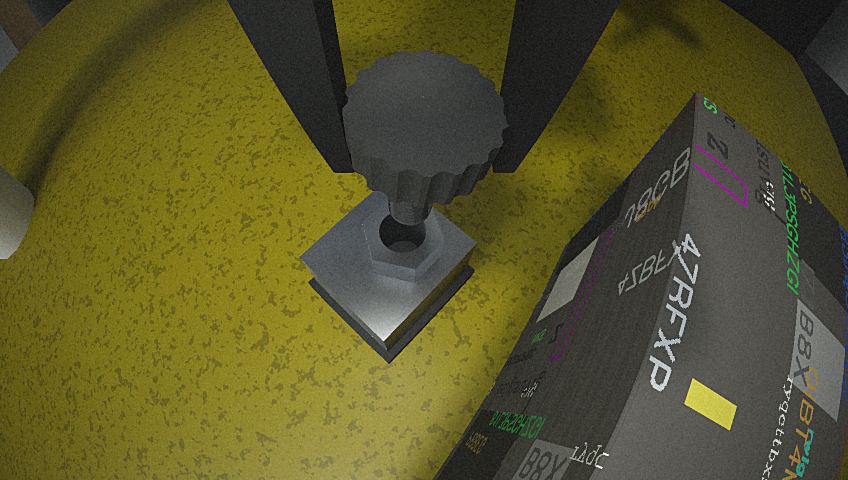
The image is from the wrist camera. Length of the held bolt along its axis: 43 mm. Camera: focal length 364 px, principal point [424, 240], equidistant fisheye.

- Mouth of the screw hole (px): [402, 230]
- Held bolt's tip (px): [409, 206]
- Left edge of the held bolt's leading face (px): [388, 205]
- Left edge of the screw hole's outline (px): [379, 230]
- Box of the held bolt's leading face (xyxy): [388, 187, 430, 225]
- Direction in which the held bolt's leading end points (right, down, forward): [-0.11, 0.32, 0.94]
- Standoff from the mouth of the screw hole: 7 mm
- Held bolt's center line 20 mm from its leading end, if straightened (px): [410, 162]
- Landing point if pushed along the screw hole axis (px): [409, 218]
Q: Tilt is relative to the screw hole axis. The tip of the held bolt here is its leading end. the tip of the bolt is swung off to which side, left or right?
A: left
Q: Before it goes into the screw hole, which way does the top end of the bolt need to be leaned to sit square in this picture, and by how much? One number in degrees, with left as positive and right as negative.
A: 3°
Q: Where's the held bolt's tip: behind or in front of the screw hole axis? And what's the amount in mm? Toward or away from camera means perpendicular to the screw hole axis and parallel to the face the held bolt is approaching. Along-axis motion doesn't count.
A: 4 mm behind
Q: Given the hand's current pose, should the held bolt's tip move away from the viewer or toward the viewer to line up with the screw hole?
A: Toward
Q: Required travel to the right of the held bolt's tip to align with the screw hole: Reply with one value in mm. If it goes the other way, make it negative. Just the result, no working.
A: -2
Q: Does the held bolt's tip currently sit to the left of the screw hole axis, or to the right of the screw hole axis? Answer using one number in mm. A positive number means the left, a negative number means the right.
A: -2
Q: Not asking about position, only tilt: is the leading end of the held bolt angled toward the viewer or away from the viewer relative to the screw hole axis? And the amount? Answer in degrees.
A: 5° away
